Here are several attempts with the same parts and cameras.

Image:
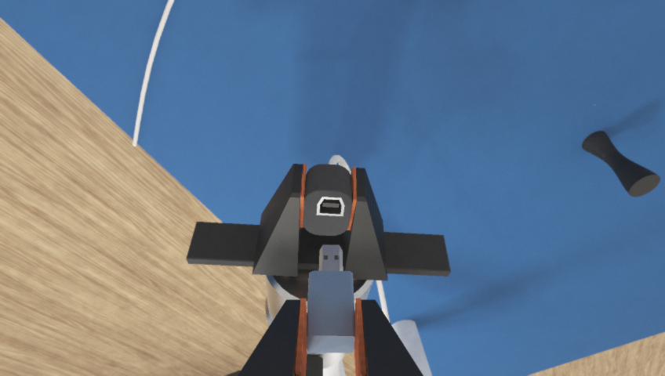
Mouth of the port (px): (330, 206)
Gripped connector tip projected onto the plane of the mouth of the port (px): (331, 209)

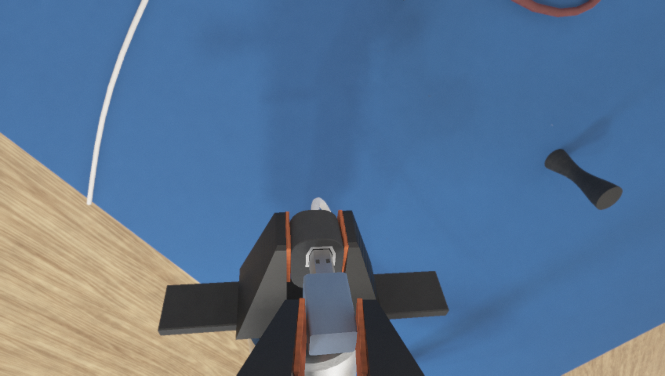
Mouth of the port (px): (320, 256)
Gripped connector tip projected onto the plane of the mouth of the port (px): (320, 256)

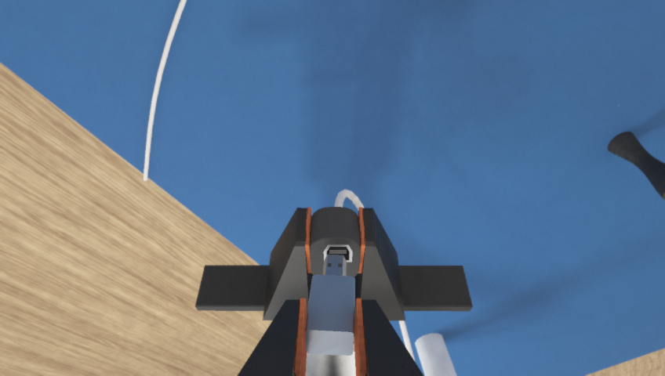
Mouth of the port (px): (338, 253)
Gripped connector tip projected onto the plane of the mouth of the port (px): (335, 252)

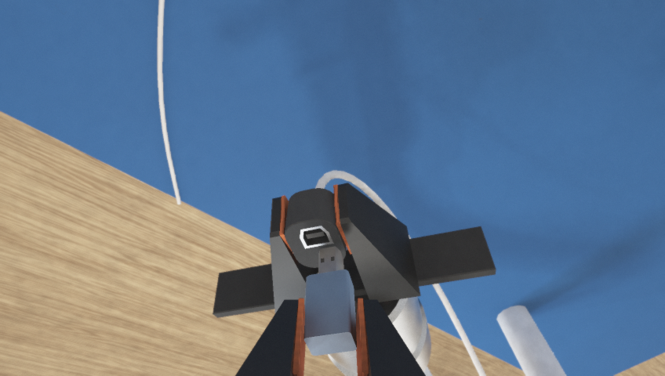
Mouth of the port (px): (315, 236)
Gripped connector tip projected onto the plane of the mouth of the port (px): (330, 248)

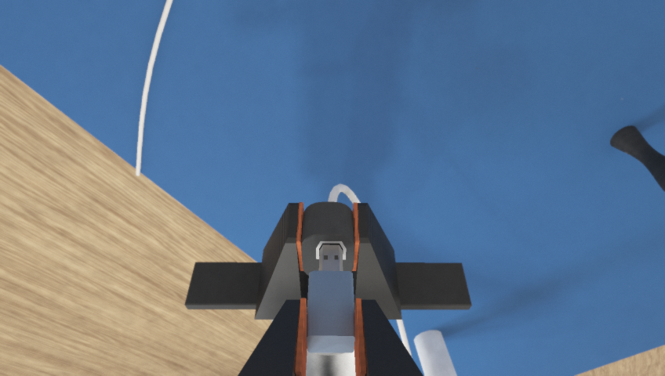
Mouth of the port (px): (331, 250)
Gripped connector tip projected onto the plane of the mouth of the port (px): (331, 250)

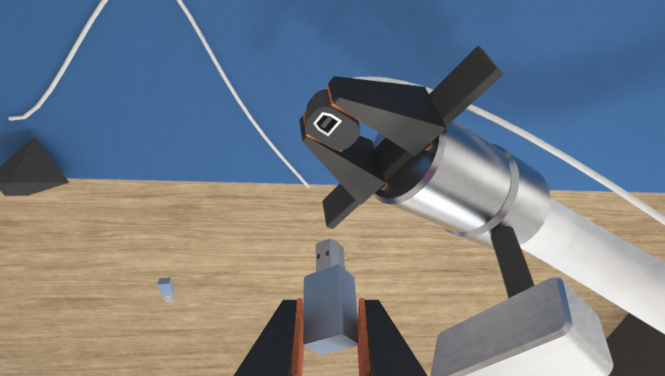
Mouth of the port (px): (326, 123)
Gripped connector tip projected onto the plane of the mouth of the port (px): (328, 134)

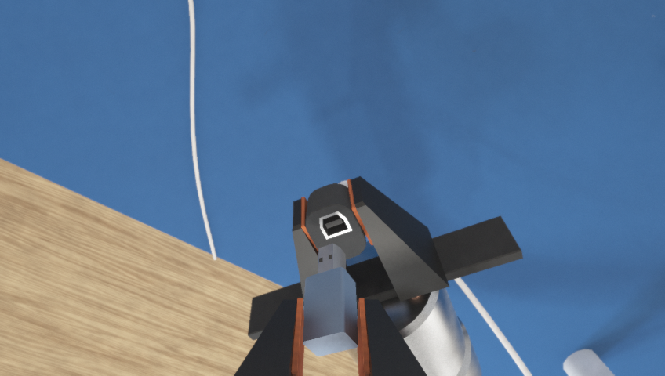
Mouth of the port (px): (334, 224)
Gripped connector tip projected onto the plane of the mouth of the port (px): (330, 233)

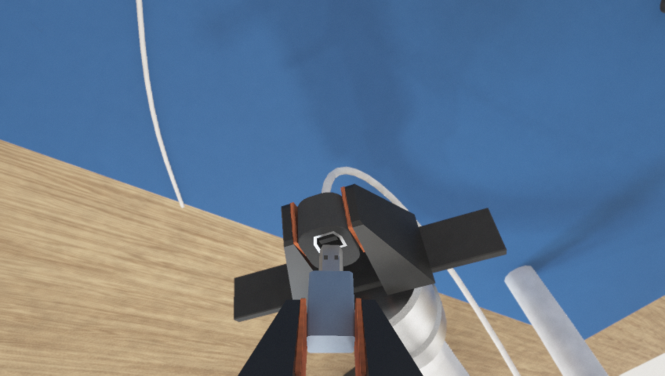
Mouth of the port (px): (328, 241)
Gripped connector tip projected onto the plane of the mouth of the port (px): (330, 245)
